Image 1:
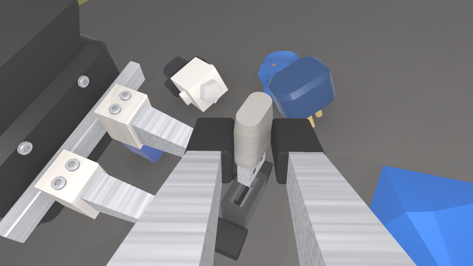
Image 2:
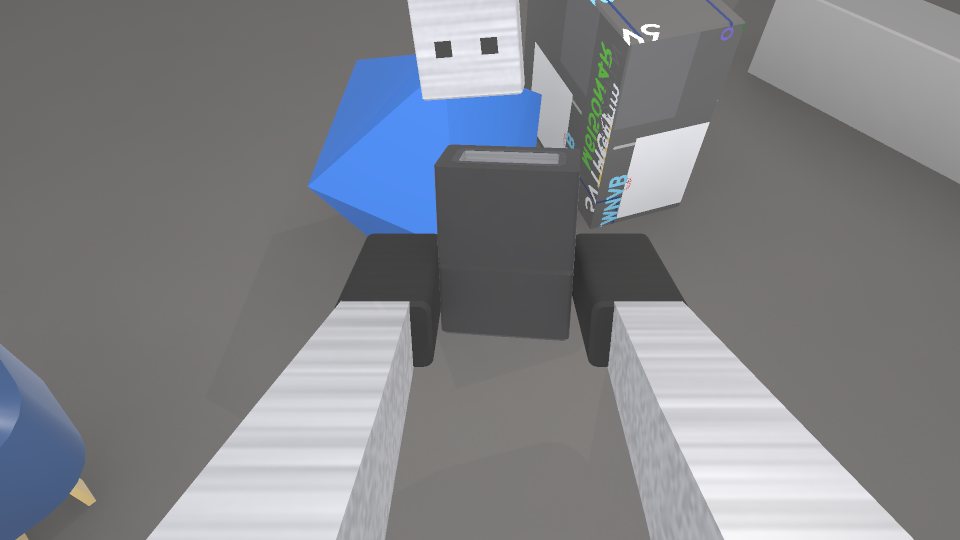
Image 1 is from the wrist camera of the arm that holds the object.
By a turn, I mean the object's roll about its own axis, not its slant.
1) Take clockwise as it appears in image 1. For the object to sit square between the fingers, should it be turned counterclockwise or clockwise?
counterclockwise

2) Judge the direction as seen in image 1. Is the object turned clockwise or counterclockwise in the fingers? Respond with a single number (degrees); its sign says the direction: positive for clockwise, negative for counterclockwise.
27
